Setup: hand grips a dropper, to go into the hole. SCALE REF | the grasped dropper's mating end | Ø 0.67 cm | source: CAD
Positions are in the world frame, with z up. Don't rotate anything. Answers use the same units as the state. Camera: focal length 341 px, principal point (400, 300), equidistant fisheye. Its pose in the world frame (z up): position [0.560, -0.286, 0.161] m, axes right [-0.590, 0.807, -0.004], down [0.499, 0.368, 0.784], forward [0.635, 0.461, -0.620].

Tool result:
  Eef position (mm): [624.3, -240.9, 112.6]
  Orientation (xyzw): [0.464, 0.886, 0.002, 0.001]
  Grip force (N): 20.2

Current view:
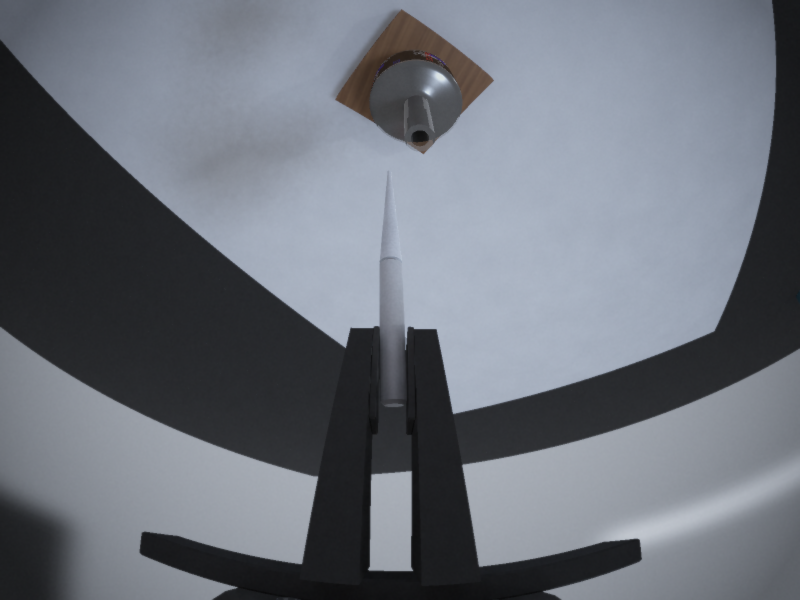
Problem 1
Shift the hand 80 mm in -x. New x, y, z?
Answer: [544.3, -240.9, 112.6]
